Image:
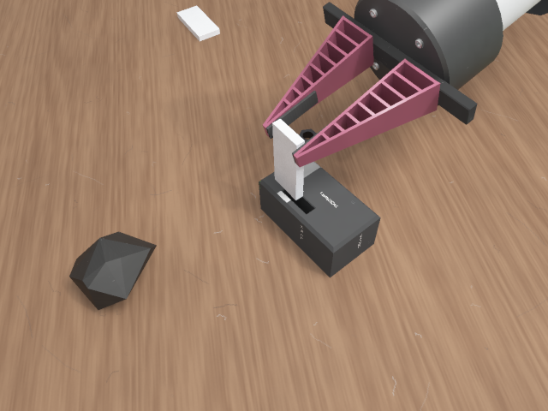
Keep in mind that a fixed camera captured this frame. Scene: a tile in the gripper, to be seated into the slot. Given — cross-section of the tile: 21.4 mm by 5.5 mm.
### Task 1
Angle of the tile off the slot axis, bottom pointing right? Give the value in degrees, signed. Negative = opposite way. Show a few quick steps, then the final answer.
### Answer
Bottom at (288, 187)
30 mm back along its center line: (288, 154)
If it were straight, that would be at (288, 154)
The difference has a component of 0.0 px right
At about 1.76 px/mm, that's 0.0 / 1.76 = 0.0 mm
Its top leans asin(0.0 / 30) = 0° that way
Final answer: 0

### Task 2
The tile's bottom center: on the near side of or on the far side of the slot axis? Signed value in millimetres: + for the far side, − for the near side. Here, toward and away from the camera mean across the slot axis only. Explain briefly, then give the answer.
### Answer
Bottom at (288, 187), slot at (298, 199)
Gap along the axis ≈ 1.1 mm
Pushed straight in, it lands at (288, 188)
Its miss has a component of 10.5 px to the far side
Scale that way ≈ 1.28 px/mm
Offset = 10.5 / 1.28 = 8.2 mm
Final answer: 8.2

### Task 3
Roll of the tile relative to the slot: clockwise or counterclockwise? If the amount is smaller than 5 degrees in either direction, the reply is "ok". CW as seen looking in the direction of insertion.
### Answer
ok

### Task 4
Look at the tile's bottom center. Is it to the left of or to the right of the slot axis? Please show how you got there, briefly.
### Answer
Bottom at (288, 187), slot at (298, 199)
Gap along the axis ≈ 1.1 mm
Pushed straight in, it lands at (288, 188)
Its miss has a component of 9.7 px left
Scale that way ≈ 1.63 px/mm
Offset = 9.7 / 1.63 = 6.0 mm
Final answer: Left
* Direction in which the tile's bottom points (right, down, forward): [0.03, 0.60, 0.80]
